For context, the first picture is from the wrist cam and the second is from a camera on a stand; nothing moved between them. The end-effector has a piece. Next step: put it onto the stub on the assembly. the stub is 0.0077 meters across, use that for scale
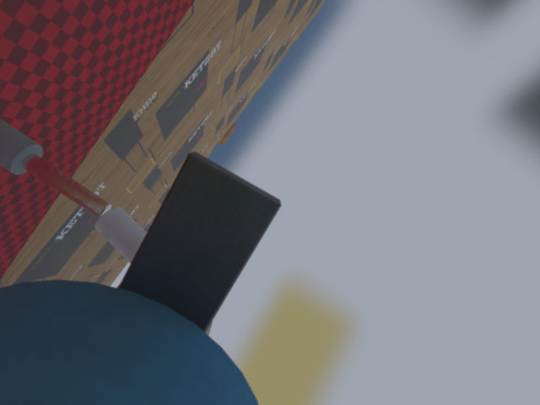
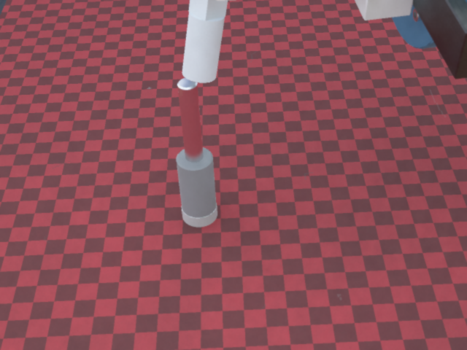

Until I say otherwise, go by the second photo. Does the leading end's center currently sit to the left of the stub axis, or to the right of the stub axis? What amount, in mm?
Right, 4.8 mm
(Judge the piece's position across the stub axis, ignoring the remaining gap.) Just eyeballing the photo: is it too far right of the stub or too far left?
It's too far right.
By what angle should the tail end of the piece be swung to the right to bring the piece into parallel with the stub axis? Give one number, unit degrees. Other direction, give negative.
-11
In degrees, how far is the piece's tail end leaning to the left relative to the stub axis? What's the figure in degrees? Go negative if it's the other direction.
-11
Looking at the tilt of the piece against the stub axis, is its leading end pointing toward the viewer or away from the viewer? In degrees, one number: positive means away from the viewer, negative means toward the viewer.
-6
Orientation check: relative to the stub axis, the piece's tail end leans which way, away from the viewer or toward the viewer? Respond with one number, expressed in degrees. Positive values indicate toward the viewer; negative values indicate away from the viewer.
-6
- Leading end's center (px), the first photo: [107, 217]
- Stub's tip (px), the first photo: [106, 211]
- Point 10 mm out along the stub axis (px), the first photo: [125, 224]
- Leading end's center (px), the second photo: [199, 75]
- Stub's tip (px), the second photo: [187, 82]
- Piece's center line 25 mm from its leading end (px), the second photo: [207, 13]
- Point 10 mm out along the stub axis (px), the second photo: [185, 60]
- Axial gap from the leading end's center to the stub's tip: 3.2 mm
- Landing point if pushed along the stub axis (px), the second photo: [199, 82]
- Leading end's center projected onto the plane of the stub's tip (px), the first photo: [101, 213]
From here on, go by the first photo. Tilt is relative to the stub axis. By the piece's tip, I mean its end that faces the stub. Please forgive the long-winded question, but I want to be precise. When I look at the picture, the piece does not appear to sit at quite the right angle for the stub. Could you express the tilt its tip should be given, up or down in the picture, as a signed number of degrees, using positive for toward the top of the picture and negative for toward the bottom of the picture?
-10°
